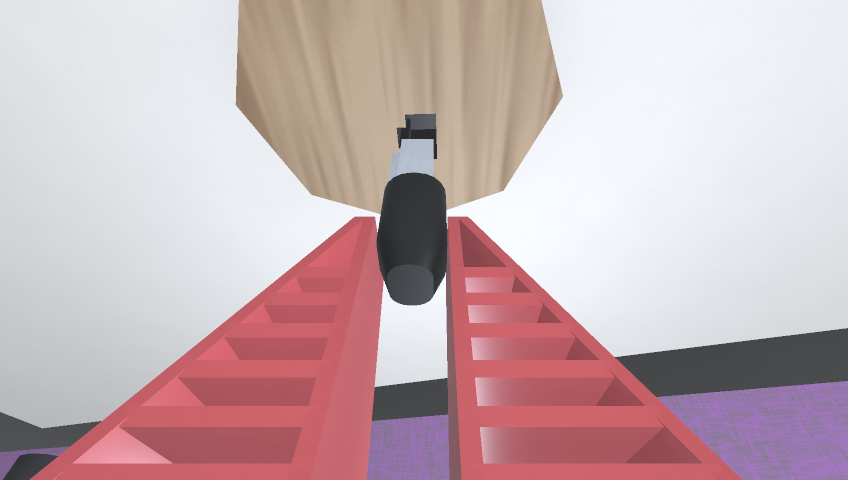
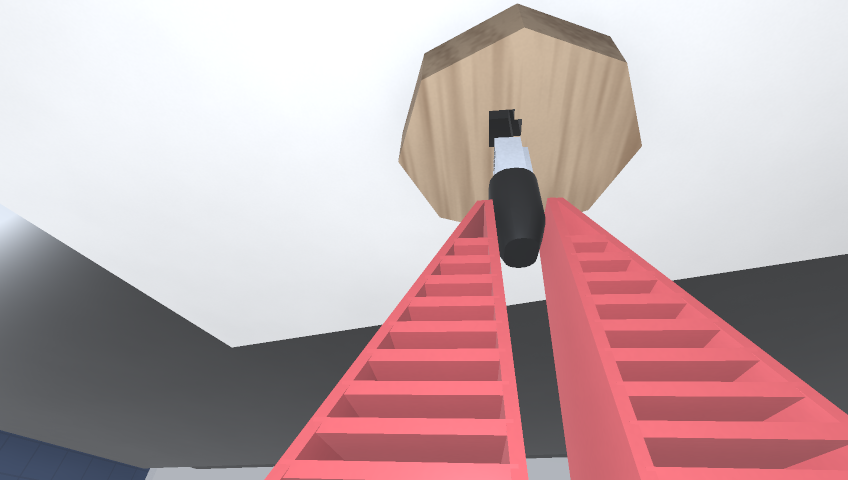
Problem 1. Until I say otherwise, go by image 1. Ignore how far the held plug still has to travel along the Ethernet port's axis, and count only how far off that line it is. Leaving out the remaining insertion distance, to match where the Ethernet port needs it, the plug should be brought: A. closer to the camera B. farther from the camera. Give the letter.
B
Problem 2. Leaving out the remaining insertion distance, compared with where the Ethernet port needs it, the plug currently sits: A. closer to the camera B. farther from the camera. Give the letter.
A
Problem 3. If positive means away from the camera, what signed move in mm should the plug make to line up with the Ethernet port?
+1 mm
